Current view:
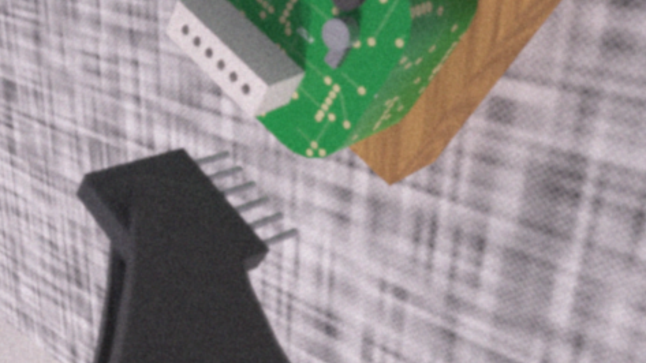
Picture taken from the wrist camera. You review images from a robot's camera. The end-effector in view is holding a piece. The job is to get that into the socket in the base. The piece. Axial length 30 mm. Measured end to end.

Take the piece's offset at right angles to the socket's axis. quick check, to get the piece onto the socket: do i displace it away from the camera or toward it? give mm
away from the camera, 14.4 mm

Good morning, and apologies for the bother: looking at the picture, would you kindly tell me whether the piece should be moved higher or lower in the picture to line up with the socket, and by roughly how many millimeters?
Higher, by 24.4 mm

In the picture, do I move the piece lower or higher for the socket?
Move it higher in the picture.

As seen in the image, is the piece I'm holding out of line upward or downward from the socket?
downward

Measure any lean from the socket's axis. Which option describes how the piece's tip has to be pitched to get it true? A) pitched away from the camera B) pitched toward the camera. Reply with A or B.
B

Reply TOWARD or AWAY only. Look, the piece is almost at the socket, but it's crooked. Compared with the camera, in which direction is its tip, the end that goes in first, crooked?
AWAY

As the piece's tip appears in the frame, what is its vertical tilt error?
Tip tilted down
